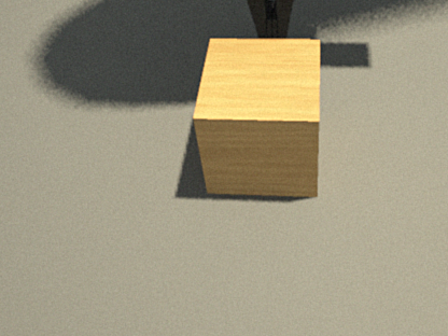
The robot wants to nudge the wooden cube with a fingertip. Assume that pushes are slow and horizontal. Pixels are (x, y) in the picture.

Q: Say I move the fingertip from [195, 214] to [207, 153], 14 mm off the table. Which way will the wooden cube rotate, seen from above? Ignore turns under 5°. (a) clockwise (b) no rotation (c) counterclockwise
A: a
